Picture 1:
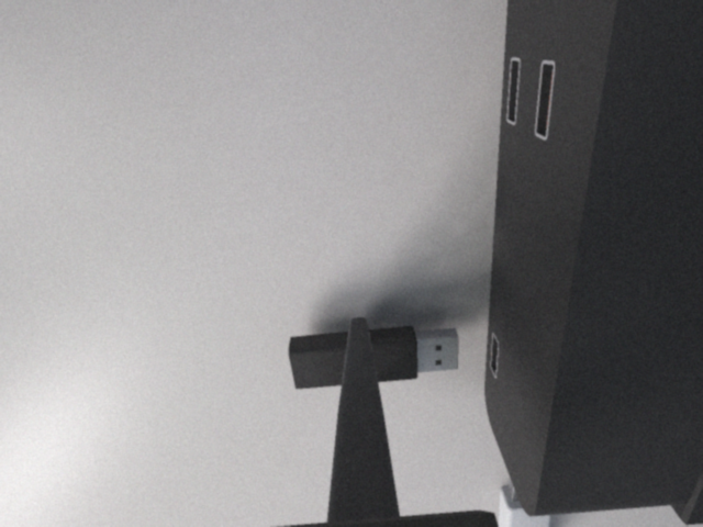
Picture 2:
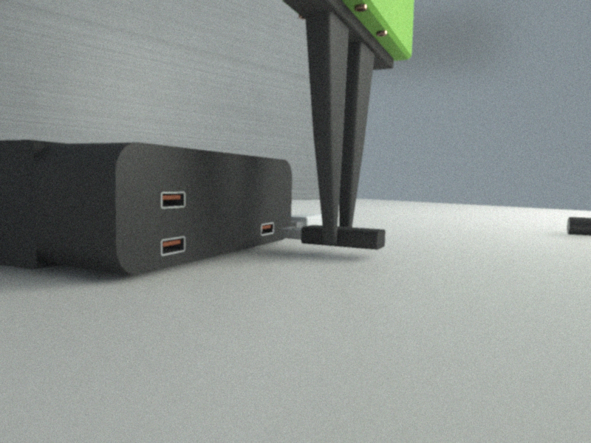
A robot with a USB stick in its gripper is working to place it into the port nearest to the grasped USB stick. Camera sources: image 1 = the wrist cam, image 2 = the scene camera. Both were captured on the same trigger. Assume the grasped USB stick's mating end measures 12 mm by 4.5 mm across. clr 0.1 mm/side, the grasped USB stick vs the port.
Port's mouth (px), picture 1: (494,355)
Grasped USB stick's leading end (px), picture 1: (456,348)
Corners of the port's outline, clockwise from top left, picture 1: (493,333), (498,343), (495,377), (491,366)
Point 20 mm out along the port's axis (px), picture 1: (426,361)
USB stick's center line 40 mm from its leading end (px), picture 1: (320,360)
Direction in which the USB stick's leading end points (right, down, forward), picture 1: [1.00, -0.09, -0.02]
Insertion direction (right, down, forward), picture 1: [1.00, -0.09, -0.02]
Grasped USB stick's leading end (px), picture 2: (284,232)
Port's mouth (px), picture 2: (267,228)
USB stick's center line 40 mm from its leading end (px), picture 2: (363,238)
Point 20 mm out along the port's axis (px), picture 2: (303,231)
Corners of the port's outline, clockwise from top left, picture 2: (261,225), (273,223), (273,232), (261,234)
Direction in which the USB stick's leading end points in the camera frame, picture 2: [-0.91, -0.06, 0.41]
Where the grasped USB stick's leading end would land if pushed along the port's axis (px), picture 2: (264,230)
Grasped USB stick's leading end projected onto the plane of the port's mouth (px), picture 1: (494,345)
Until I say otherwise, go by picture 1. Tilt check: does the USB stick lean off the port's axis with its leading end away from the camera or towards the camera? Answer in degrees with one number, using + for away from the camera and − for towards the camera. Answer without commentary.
0
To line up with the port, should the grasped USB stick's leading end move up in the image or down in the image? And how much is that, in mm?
Down, 2.9 mm
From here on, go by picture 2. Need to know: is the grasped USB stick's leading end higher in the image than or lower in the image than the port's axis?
Lower
